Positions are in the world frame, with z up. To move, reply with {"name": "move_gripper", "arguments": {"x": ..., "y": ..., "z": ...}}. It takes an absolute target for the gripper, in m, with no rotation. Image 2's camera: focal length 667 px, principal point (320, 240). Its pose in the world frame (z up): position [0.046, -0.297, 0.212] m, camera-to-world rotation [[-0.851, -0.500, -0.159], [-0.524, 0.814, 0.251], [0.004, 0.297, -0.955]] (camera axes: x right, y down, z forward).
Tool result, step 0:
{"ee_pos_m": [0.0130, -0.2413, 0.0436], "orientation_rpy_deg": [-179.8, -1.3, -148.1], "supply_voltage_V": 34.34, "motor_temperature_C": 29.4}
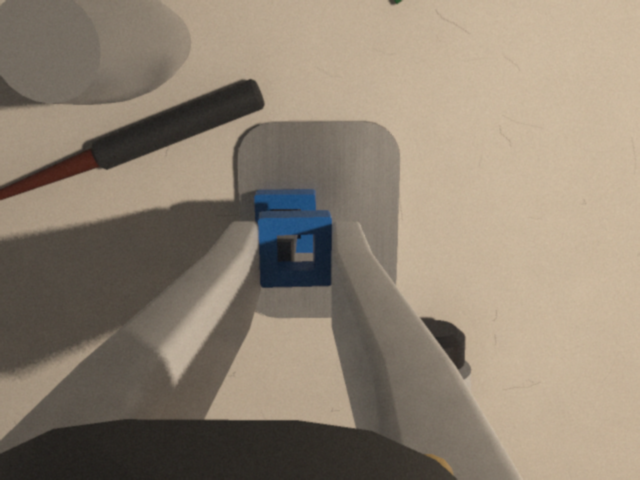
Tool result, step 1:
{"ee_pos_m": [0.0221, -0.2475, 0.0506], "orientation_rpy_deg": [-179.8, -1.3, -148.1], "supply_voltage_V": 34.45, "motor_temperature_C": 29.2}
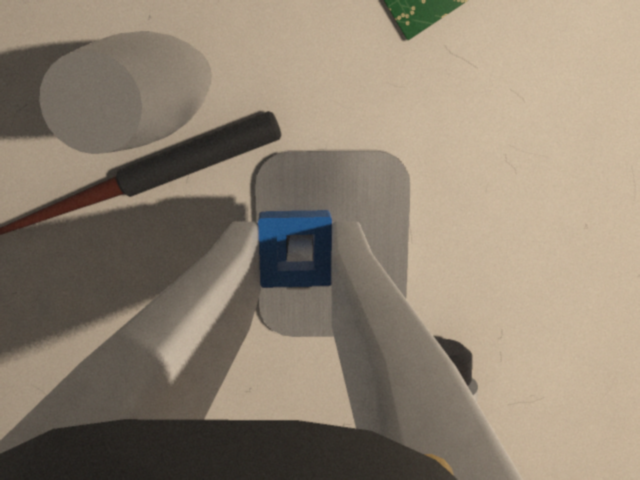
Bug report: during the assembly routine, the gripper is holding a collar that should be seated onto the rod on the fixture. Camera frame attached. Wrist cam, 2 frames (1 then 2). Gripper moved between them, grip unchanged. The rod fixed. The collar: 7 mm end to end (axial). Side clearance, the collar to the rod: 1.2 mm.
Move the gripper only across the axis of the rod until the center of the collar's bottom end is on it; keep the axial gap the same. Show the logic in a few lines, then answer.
Now at [0.0221, -0.2475, 0.0506]
Move by [-0.0071, 0.0103, 0.0000]
x: 0.0221 - 0.0071 = 0.0150
y: -0.2475 + 0.0103 = -0.2372
z: 0.0506 + 0.0000 = 0.0506
So: {"name": "move_gripper", "arguments": {"x": 0.0150, "y": -0.2372, "z": 0.0506}}
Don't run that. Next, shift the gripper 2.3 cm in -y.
{"name": "move_gripper", "arguments": {"x": 0.0221, "y": -0.2705, "z": 0.0506}}
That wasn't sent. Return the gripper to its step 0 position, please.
{"name": "move_gripper", "arguments": {"x": 0.0130, "y": -0.2413, "z": 0.0436}}
